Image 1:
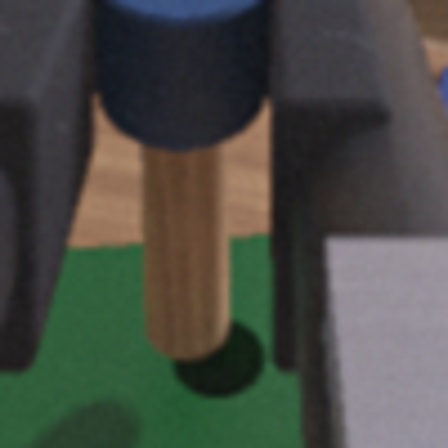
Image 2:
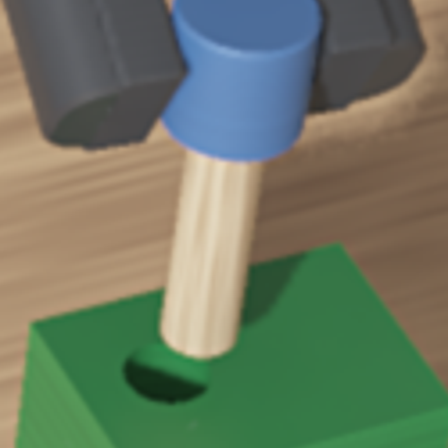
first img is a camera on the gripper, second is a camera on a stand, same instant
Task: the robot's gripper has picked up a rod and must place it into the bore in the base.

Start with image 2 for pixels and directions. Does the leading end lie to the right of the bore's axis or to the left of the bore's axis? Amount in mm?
right, 3 mm

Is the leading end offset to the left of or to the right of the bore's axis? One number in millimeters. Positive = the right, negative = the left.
3

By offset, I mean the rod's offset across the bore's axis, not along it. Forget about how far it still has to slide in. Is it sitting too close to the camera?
No

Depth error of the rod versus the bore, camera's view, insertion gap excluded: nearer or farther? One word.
farther
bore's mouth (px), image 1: (218,357)
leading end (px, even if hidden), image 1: (186,326)
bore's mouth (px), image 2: (167,373)
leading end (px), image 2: (198,333)
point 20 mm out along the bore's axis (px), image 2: (186,239)
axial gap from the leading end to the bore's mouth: 5 mm
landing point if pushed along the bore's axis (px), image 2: (193,366)
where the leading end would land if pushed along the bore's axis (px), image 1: (186,359)
